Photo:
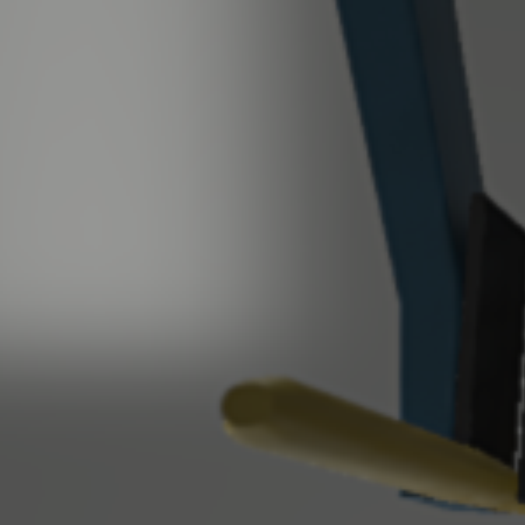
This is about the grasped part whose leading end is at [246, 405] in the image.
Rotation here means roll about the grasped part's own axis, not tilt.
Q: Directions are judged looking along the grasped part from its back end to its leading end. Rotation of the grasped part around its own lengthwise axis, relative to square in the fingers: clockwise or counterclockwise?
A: clockwise

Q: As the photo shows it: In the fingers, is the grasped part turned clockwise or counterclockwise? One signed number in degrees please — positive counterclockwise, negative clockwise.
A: 7

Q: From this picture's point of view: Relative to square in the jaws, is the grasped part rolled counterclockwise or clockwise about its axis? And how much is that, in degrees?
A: counterclockwise, 7 degrees

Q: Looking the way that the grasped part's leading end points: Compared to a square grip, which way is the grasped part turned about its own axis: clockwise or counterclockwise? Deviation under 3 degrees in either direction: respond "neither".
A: clockwise
